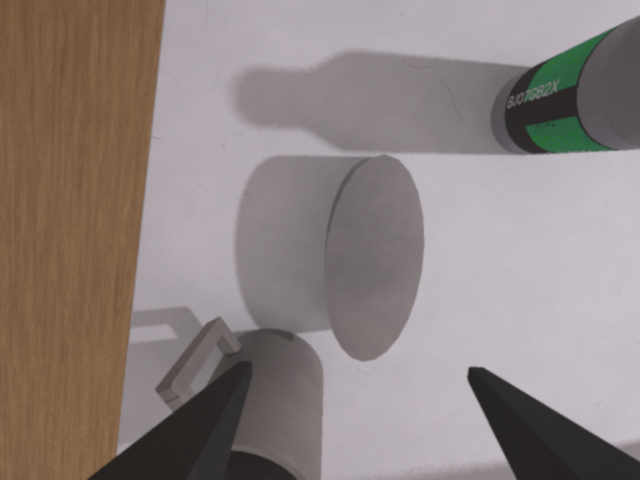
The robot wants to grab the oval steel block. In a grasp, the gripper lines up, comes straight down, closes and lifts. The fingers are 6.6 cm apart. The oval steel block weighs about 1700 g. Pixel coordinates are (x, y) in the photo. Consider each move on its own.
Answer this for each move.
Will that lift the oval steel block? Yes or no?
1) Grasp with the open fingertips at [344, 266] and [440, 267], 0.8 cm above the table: No
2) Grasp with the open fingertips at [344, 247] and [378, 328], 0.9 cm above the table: No
